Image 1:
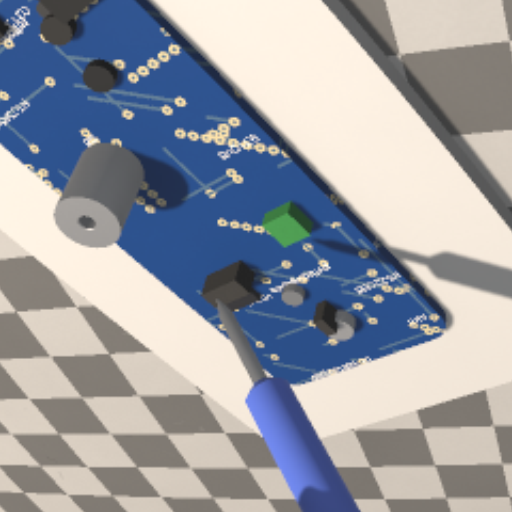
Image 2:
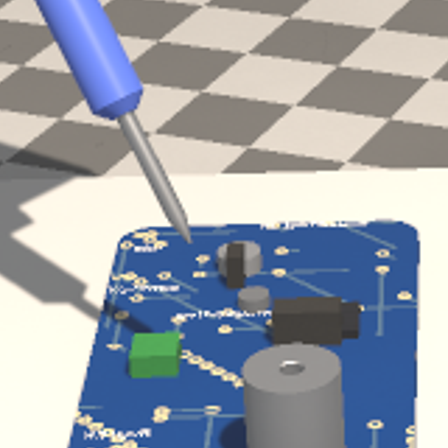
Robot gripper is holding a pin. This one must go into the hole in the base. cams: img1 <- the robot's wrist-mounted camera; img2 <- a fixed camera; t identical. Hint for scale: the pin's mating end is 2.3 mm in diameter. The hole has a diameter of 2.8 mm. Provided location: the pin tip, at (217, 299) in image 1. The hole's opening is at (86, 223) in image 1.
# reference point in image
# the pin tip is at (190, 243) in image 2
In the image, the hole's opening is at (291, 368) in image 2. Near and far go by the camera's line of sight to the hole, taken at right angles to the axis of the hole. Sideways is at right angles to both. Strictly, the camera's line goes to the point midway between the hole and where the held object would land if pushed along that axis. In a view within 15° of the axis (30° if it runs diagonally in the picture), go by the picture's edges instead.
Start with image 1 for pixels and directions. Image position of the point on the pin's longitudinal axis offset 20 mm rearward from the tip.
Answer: (269, 396)
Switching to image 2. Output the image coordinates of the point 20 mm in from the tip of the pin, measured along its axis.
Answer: (116, 97)
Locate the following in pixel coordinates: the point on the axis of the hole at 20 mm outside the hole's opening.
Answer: (281, 214)
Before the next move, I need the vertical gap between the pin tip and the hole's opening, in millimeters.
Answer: 6.3
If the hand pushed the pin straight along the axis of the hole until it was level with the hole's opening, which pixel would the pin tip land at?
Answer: (194, 289)
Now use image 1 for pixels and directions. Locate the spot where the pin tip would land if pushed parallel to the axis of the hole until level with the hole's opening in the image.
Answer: (226, 270)
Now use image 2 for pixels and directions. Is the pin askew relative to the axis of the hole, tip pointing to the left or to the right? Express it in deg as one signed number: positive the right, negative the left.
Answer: 23
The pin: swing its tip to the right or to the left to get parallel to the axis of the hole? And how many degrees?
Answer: 23° left
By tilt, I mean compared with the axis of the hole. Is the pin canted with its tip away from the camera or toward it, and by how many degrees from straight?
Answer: Tip toward the camera, 27°
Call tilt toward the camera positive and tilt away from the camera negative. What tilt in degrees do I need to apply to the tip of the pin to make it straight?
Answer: -27°
